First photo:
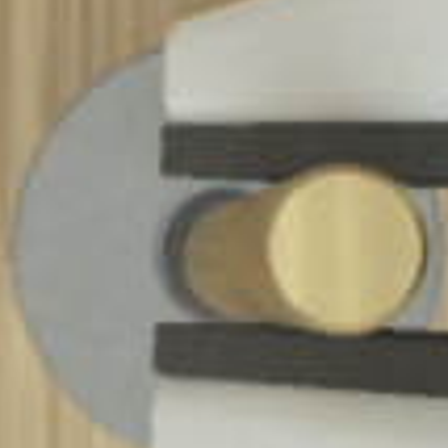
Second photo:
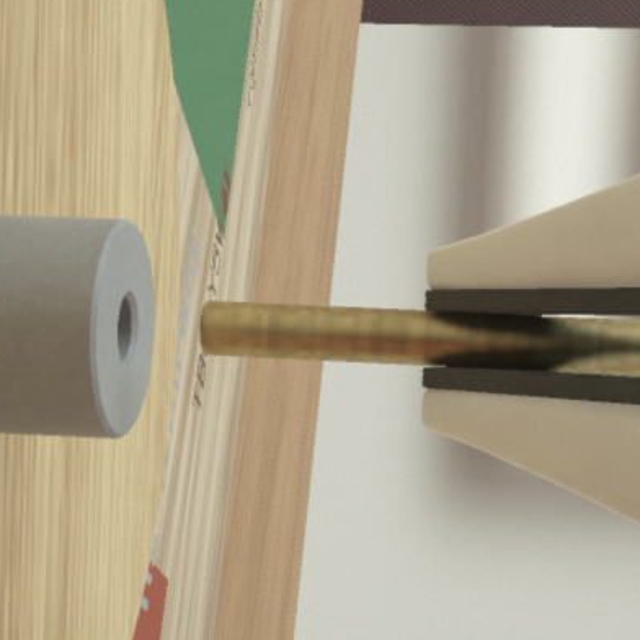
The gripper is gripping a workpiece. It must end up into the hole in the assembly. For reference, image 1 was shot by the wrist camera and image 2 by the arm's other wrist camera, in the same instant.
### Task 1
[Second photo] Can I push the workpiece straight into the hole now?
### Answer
Yes. It's lined up and straight, so guide it straight in.
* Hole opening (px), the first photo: (227, 250)
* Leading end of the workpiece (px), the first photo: (240, 259)
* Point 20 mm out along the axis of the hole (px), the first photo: (269, 249)
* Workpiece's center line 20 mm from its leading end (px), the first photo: (282, 255)
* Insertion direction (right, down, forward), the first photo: [0.01, 0.01, 1.00]
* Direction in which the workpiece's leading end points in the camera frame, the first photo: [0.02, 0.02, 1.00]
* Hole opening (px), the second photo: (128, 329)
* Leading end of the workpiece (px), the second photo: (204, 327)
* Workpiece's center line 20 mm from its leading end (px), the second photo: (427, 338)
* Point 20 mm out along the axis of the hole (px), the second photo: (348, 337)
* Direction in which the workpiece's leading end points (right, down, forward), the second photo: [-1.00, -0.05, 0.07]
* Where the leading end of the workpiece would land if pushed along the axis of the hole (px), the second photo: (128, 324)
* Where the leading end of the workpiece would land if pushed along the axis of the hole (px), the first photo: (227, 259)
